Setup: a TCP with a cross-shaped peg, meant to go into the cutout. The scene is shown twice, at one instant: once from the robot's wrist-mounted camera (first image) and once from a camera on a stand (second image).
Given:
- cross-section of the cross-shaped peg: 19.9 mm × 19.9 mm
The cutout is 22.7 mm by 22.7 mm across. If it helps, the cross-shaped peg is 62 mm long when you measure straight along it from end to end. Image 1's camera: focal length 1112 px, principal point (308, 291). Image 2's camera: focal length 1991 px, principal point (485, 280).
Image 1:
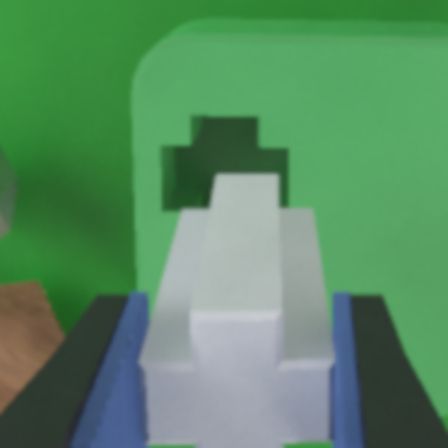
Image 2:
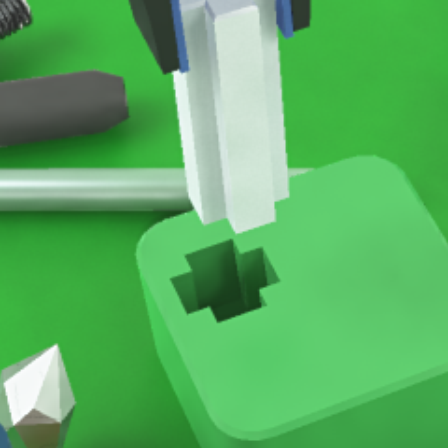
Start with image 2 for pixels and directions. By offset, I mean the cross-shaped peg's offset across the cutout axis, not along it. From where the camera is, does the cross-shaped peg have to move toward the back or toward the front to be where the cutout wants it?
back
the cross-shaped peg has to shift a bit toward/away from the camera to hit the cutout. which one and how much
away, 1.4 mm
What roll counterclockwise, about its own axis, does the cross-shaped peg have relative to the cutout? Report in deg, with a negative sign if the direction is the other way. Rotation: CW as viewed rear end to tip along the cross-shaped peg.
1
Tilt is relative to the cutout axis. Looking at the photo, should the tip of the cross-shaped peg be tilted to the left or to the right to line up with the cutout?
To the right.
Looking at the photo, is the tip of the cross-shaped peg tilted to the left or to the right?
To the left.
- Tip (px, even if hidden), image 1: (248, 236)
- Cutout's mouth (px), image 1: (225, 180)
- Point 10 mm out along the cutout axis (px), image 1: (220, 193)
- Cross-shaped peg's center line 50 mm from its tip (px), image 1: (240, 360)
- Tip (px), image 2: (239, 199)
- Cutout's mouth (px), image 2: (225, 280)
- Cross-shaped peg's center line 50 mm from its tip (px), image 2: (222, 28)
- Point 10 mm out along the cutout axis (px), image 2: (220, 251)
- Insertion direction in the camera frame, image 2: [0.01, 0.65, 0.76]
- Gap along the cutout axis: 27.2 mm
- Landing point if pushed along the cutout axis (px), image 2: (251, 280)
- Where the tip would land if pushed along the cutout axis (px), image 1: (256, 195)
